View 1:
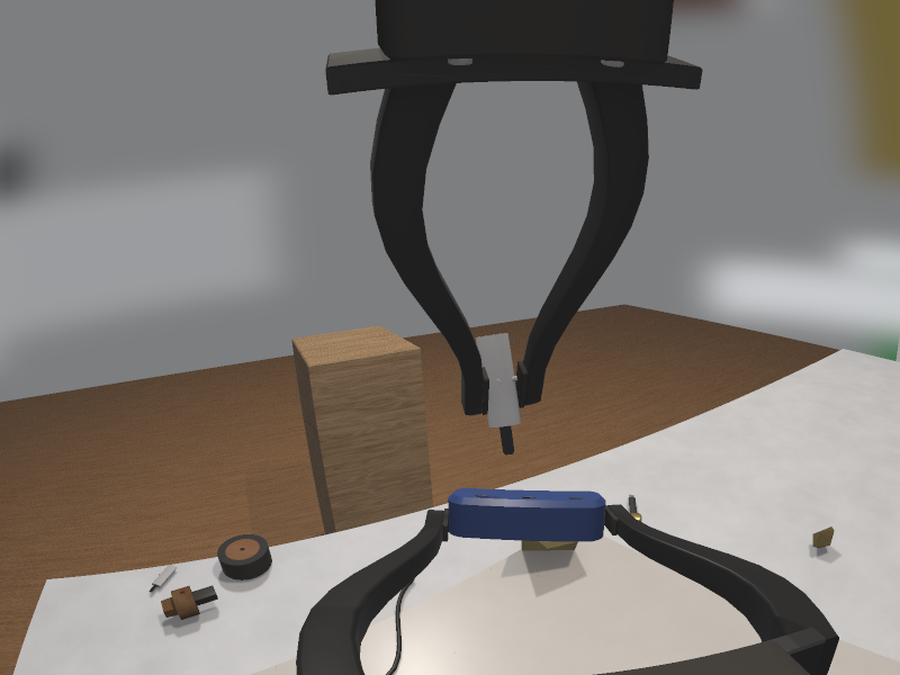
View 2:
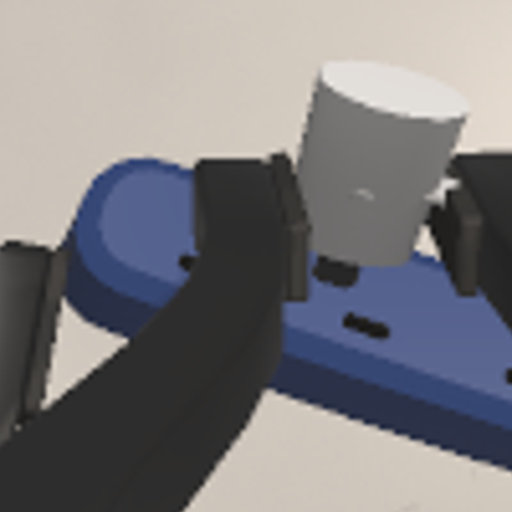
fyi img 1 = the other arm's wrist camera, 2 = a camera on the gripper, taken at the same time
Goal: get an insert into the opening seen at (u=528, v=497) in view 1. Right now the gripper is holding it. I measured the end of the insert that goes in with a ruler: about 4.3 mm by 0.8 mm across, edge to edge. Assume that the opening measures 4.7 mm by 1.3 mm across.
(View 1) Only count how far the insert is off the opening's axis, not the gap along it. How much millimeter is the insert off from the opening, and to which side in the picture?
7.6 mm to the left

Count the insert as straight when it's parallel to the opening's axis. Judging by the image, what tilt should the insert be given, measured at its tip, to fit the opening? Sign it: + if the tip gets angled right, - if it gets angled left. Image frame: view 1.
-8.4°

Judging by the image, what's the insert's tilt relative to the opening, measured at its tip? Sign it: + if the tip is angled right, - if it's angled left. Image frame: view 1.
8.4°

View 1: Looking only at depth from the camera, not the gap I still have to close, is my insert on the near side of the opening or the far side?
It's on the near side.

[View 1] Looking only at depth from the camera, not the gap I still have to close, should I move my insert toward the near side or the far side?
Toward the far side.

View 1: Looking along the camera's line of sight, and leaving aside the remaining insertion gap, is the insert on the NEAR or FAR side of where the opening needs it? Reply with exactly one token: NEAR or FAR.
NEAR
